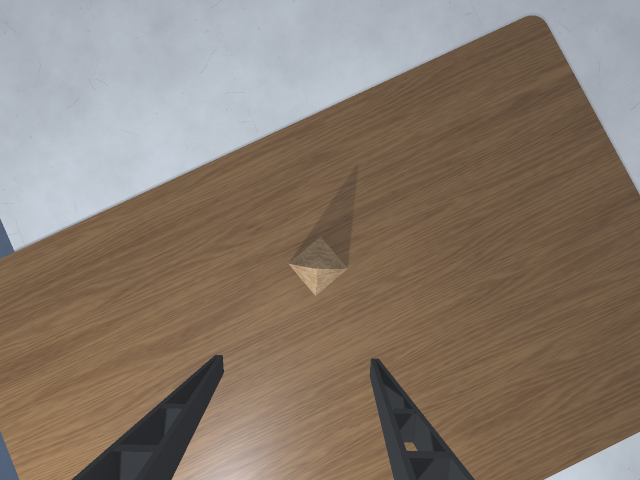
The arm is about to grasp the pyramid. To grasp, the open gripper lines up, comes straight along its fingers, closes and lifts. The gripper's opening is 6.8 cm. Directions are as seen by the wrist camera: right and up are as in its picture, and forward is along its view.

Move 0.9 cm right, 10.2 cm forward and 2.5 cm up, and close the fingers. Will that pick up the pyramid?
No

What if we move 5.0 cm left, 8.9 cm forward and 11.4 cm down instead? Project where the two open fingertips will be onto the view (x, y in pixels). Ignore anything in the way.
(206, 445) and (288, 447)

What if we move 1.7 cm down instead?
(223, 401) and (370, 404)

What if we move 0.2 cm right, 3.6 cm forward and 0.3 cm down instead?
(250, 338) and (361, 341)

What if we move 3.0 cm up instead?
(223, 299) and (370, 302)

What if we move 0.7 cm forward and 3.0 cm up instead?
(230, 295) and (367, 298)

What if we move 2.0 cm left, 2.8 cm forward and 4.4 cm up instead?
(207, 262) and (324, 265)

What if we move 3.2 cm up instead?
(223, 294) and (370, 297)
